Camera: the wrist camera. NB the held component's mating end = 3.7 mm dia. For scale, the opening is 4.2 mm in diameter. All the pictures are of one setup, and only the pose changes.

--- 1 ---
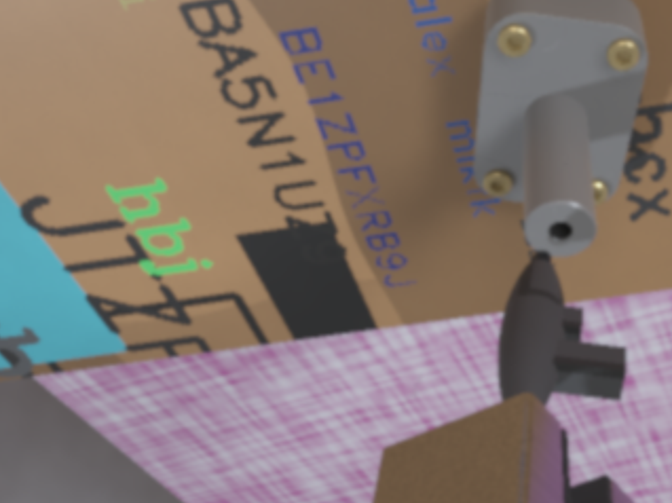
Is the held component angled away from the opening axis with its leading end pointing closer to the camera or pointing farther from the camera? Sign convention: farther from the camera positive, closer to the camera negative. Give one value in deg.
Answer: 10.7
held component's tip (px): (541, 258)

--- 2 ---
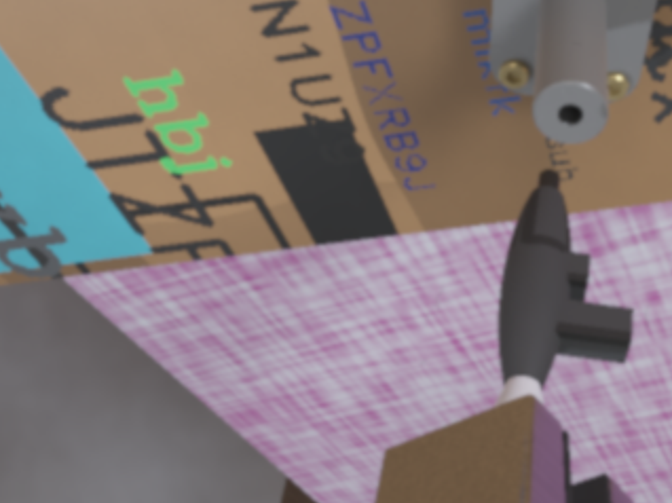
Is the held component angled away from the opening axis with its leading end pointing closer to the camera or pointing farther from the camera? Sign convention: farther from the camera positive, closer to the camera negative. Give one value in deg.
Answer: -3.9
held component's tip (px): (549, 176)

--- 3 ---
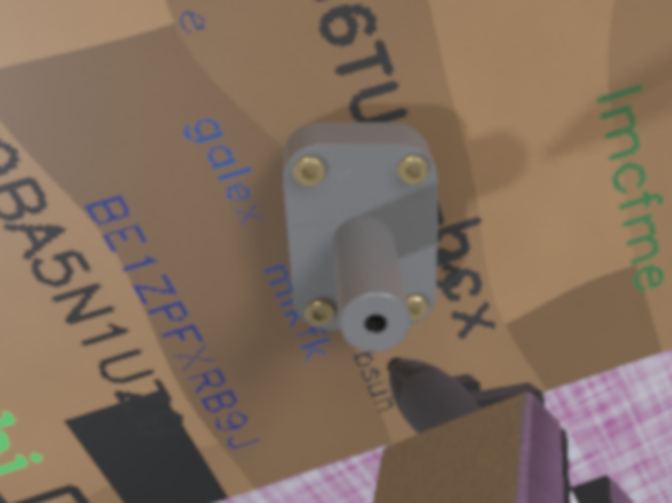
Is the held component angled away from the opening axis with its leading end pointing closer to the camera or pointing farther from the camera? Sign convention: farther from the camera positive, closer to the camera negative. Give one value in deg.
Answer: 15.0
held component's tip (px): (396, 366)

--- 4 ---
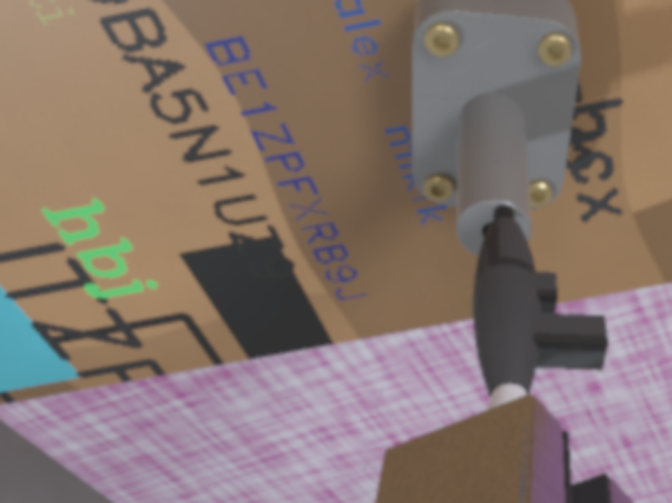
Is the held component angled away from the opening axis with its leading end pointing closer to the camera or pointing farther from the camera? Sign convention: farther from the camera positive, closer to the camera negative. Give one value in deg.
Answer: 0.1
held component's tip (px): (504, 212)

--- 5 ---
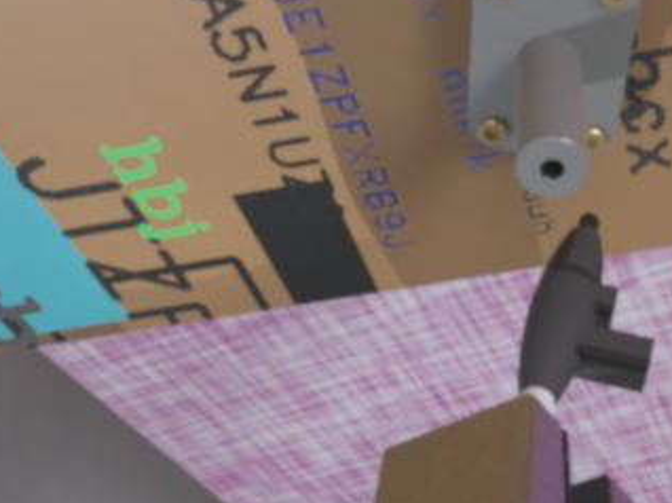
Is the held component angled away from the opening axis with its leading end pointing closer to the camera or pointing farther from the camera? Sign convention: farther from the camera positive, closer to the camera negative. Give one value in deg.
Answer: 2.7
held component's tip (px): (589, 220)

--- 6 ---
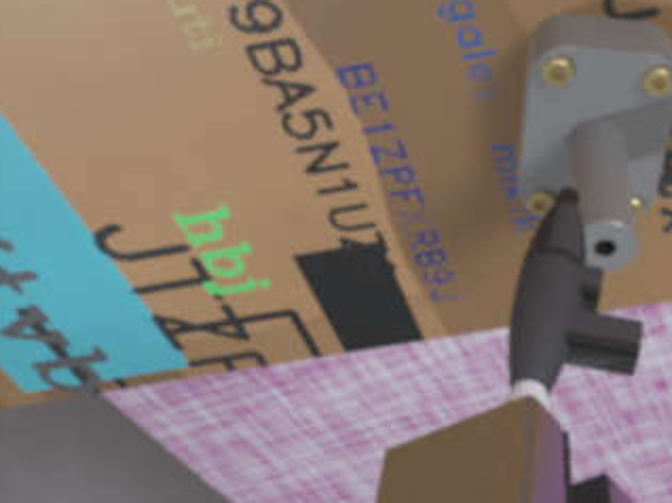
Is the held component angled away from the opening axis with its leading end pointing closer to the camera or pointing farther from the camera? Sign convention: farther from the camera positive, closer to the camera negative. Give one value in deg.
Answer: -2.4
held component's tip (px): (568, 195)

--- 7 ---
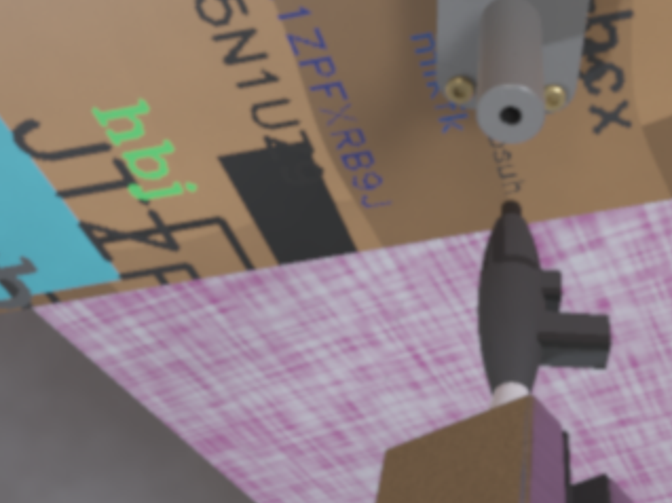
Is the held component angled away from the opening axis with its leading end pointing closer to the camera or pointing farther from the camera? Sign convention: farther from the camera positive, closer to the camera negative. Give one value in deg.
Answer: 0.0
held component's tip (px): (511, 207)

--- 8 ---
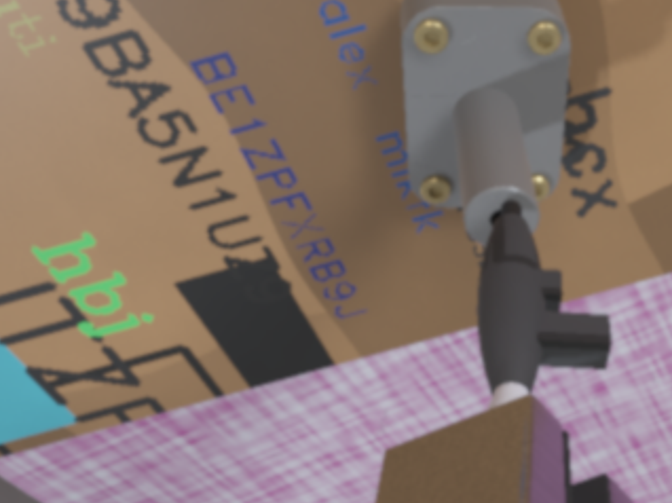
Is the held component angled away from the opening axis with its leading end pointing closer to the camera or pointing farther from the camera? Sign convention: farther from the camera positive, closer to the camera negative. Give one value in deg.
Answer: -2.6
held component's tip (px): (511, 207)
